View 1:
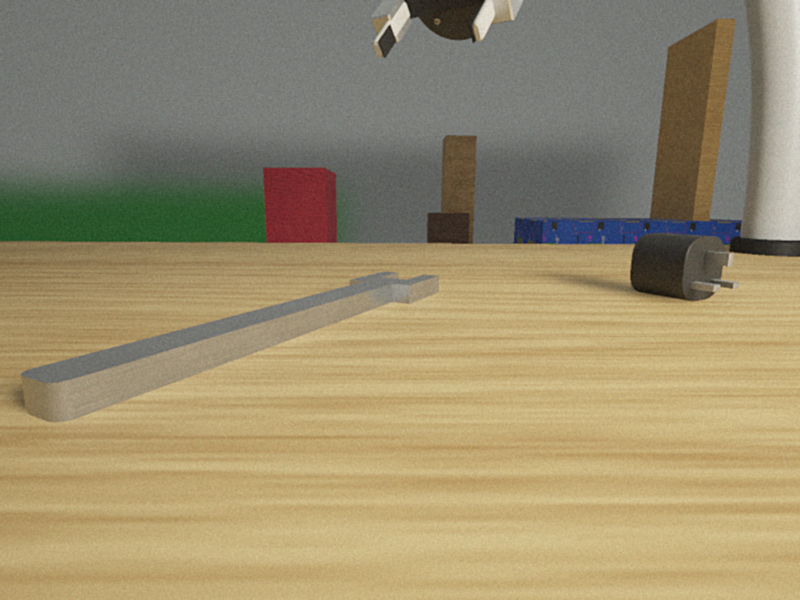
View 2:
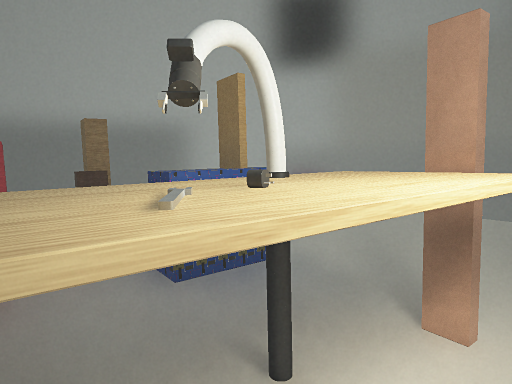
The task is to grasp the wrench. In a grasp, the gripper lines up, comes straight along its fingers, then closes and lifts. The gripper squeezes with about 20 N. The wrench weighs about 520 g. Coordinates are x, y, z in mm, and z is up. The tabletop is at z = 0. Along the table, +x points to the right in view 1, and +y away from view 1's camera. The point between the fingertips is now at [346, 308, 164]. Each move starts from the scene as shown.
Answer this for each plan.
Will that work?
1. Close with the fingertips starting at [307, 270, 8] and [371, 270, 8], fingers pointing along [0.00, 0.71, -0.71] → No.
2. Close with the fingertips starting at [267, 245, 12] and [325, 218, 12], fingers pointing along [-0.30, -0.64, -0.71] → Yes.
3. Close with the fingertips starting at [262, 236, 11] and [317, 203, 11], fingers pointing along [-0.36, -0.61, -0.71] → Yes.
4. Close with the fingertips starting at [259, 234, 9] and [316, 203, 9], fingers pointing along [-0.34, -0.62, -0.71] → Yes.
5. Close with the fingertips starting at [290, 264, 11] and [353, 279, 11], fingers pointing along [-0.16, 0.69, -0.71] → No.
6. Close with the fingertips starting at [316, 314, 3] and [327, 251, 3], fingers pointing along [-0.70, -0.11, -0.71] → No.
